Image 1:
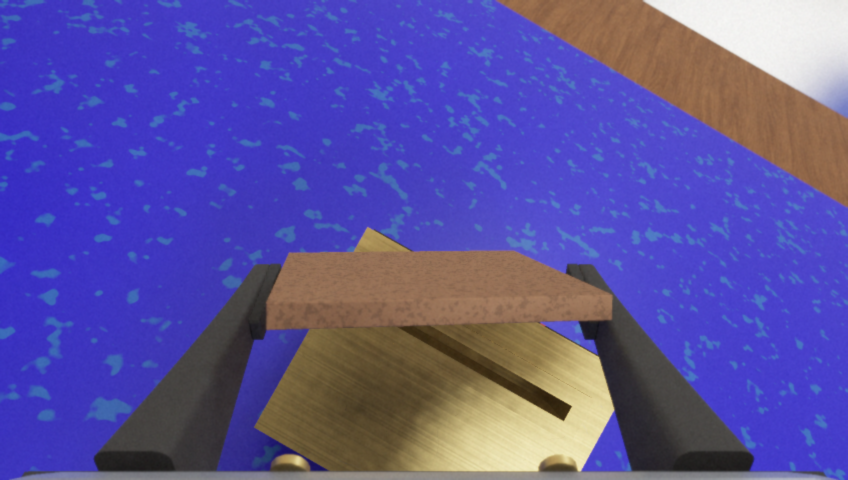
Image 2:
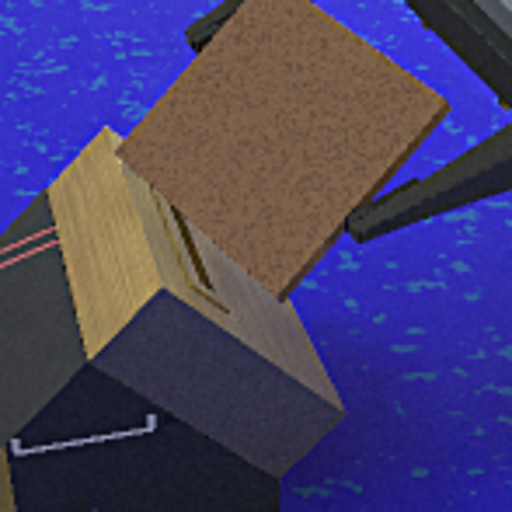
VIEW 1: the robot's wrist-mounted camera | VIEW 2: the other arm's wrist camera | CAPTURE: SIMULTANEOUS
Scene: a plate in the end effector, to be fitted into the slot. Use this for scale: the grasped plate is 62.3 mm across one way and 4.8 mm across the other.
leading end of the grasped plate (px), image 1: (404, 259)
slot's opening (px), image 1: (474, 361)
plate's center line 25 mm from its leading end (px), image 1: (417, 275)
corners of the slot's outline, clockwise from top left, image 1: (386, 300), (572, 406), (563, 421), (377, 316)
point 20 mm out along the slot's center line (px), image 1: (481, 373)
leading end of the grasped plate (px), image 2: (194, 225)
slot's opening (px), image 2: (183, 228)
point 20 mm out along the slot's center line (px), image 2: (233, 176)
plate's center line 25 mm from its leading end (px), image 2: (261, 148)
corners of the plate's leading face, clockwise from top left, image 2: (113, 152), (121, 159), (282, 303), (275, 297)
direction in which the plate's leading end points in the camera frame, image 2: [-0.66, 0.75, 0.01]
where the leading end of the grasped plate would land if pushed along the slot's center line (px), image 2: (163, 257)
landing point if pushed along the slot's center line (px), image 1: (405, 259)

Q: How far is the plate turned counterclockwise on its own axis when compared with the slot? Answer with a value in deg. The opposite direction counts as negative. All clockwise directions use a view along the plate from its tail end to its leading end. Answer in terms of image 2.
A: 29

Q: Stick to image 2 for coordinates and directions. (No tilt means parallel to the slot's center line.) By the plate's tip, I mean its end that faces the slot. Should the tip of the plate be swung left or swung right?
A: It should be swung left.

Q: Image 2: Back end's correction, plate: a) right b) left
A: a

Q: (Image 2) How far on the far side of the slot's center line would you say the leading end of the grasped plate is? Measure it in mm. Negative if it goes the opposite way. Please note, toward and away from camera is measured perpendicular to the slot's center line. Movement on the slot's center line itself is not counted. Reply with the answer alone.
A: -36

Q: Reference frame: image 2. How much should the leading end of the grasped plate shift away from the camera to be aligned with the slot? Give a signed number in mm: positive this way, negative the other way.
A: 36

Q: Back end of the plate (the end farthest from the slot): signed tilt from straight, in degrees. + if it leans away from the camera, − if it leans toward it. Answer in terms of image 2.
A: 12°

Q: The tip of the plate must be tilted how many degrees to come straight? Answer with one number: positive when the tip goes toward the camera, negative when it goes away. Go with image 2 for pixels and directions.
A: -12°
